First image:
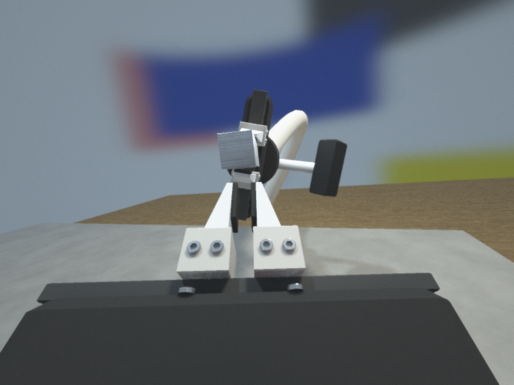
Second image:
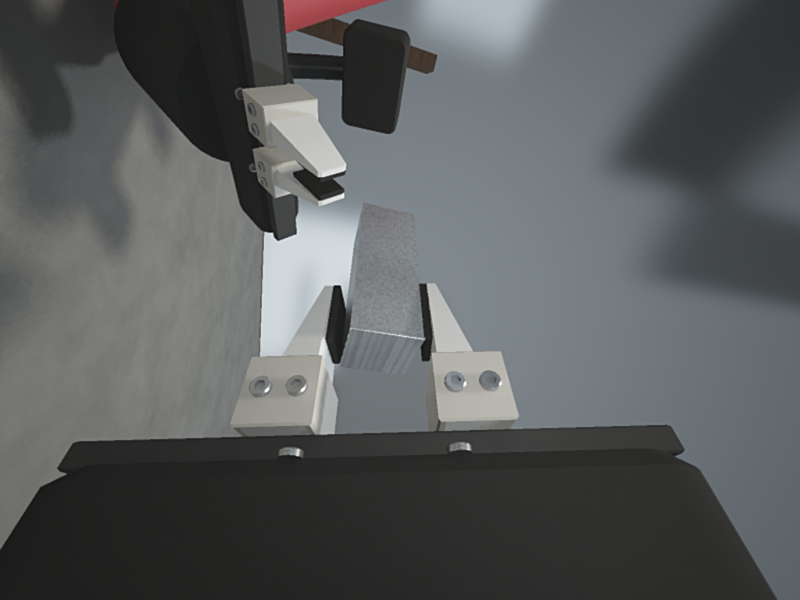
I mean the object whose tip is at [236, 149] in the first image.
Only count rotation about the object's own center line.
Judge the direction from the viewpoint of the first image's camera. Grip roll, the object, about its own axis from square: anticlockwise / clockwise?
anticlockwise

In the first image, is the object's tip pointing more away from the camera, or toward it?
toward
